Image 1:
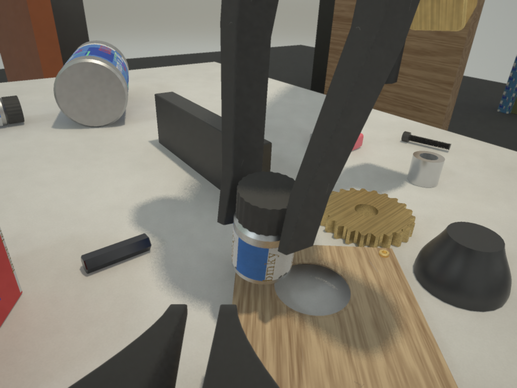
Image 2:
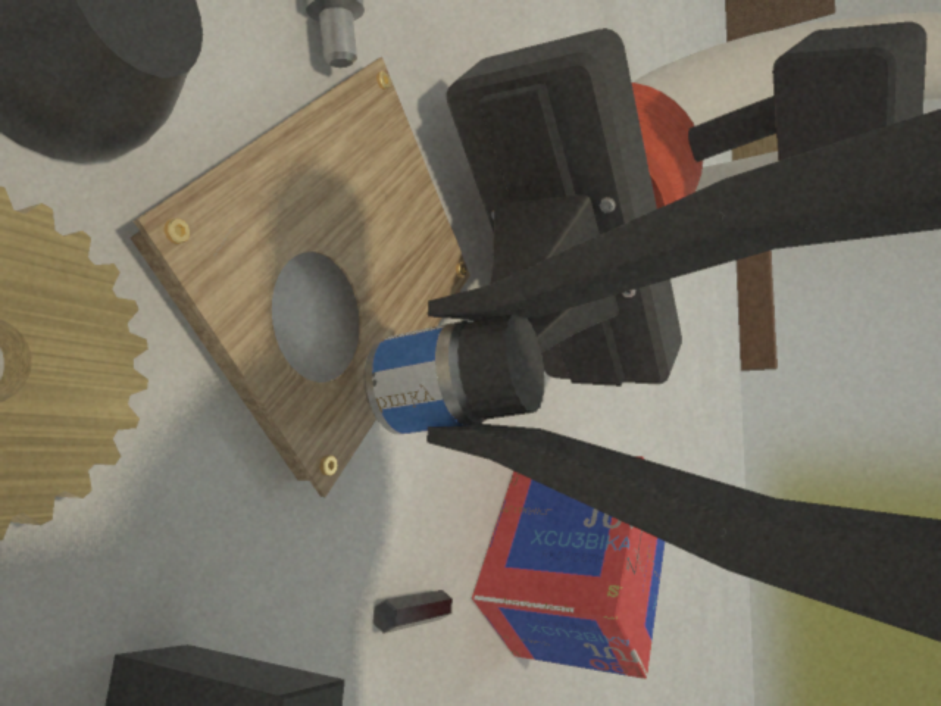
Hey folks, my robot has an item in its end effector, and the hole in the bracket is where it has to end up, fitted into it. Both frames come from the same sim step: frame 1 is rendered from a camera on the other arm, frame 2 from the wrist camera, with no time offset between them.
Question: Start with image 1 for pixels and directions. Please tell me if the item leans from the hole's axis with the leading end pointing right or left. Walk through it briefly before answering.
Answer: Leading end at (261, 264)
30 mm back along its center line: (268, 208)
If it were straight, that would be at (264, 202)
The difference has a component of 4.5 px right
At about 2.63 px/mm, that's 4.5 / 2.63 = 1.7 mm
Its rear end leans asin(1.7 / 30) = 3° that way, so its leading end points left
Answer: Left
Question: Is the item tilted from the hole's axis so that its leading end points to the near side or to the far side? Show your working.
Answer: If it were straight, the item would be seen about 51° from end-on
It's seen about 44° from end-on
Its rear end leans 51 - 44 = 7° to the near side, so its leading end points to the far side
Answer: Far side
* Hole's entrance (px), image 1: (312, 285)
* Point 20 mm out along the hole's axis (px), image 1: (317, 247)
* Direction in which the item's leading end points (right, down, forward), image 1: [-0.08, 0.81, 0.58]
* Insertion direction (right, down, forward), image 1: [-0.04, 0.88, 0.48]
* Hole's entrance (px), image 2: (323, 316)
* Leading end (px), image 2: (387, 386)
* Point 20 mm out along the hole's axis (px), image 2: (388, 309)
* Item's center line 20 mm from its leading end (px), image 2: (455, 374)
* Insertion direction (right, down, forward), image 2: [-0.87, 0.06, 0.48]
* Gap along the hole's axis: 9.3 mm
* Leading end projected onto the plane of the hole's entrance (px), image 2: (359, 388)
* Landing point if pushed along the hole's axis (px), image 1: (260, 281)
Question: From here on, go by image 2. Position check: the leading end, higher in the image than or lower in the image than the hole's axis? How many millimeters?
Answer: 19.1 mm lower
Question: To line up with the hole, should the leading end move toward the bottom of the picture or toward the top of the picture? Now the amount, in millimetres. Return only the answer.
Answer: 19.1 mm up
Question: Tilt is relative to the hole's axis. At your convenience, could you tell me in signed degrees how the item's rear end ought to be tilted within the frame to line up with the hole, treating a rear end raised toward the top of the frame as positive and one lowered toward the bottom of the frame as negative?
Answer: -6°
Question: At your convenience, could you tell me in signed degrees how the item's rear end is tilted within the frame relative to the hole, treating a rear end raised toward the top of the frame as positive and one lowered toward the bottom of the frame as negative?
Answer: +6°
